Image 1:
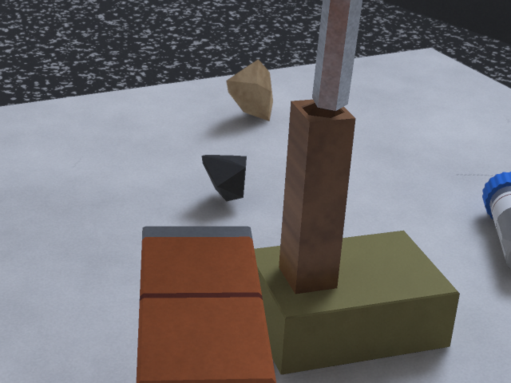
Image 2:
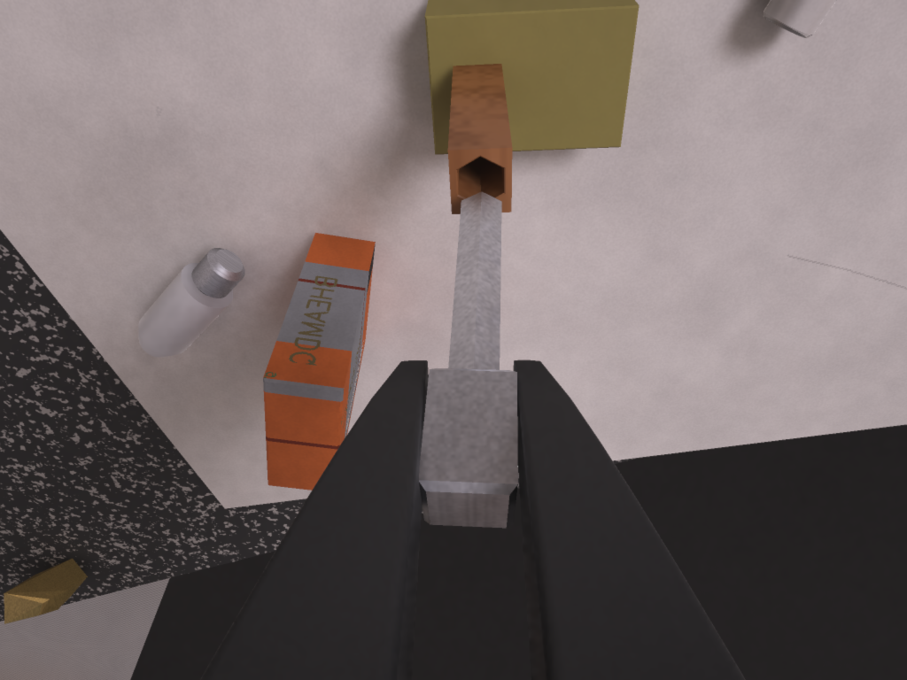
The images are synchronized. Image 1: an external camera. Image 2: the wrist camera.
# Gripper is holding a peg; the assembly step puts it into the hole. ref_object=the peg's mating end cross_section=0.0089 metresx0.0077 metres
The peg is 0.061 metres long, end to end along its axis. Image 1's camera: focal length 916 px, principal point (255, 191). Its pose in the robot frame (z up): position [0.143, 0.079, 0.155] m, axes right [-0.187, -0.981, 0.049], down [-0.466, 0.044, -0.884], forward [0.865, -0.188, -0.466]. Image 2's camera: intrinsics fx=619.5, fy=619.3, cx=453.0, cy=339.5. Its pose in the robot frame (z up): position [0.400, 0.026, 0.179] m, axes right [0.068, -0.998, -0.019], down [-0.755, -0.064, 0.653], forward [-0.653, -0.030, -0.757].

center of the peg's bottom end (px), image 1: (329, 102)
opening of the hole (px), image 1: (322, 109)
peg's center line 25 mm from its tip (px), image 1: (341, 8)
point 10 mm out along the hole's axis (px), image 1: (326, 71)
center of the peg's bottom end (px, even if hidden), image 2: (481, 208)
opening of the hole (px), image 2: (480, 182)
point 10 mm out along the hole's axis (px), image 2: (481, 207)
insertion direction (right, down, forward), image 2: [0.02, -0.65, 0.76]
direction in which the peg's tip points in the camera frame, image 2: [0.06, -0.78, 0.63]
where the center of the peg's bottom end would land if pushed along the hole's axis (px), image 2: (481, 200)
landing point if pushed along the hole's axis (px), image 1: (328, 115)
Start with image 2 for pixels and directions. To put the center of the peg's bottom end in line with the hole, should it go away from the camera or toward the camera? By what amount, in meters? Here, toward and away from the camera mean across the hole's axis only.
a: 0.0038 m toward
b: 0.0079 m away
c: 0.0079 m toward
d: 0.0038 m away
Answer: a
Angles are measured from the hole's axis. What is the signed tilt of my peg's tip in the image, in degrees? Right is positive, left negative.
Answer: 3°
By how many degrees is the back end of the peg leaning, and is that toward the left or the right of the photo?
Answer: 3°, toward the left.
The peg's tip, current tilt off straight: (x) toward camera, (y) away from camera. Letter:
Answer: x
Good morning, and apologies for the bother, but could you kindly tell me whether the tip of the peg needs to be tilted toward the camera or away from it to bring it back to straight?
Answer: Away
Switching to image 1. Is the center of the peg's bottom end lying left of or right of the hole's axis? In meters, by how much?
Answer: right, 0.0015 m
